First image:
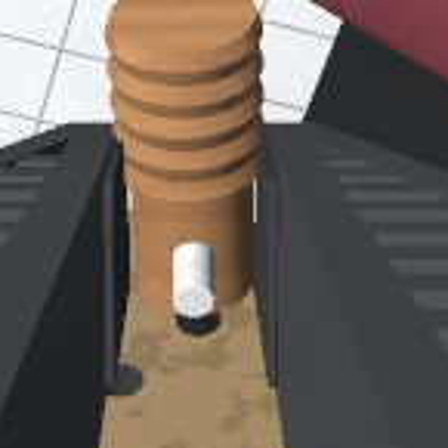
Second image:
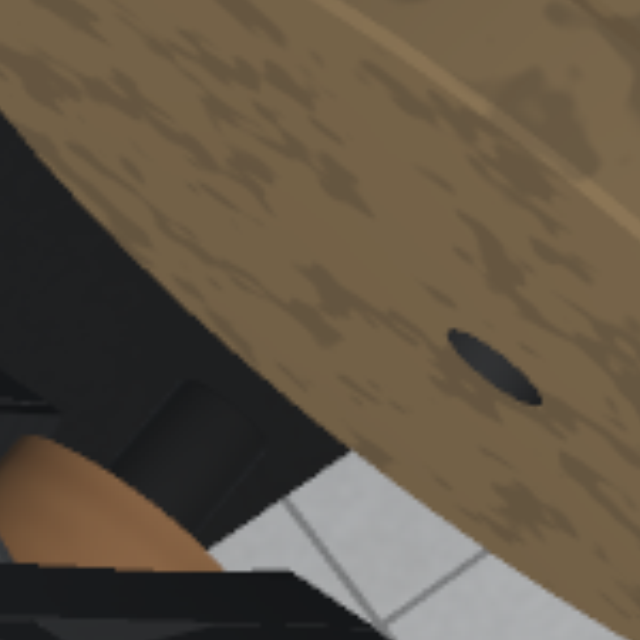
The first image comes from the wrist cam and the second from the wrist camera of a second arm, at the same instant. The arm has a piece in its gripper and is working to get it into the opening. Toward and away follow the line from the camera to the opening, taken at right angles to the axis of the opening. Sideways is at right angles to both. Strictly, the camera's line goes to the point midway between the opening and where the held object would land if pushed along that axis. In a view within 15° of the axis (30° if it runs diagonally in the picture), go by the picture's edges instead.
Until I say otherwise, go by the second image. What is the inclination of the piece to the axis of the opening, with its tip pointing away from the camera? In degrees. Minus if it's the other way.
+2
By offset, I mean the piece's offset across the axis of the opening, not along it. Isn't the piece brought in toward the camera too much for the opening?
No
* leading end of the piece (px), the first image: (198, 321)
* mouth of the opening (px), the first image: (120, 380)
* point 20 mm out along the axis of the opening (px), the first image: (110, 213)
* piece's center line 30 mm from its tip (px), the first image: (184, 52)
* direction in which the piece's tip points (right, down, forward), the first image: [0.04, 0.79, 0.61]
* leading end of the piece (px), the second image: (224, 413)
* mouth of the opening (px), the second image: (494, 367)
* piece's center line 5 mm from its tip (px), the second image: (140, 513)
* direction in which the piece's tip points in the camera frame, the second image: [0.53, -0.72, 0.45]
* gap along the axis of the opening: 7.2 mm
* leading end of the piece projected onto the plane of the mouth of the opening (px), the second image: (343, 273)
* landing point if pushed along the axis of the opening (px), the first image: (199, 378)
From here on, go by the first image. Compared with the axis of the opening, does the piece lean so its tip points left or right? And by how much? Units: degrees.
right, 1 degree
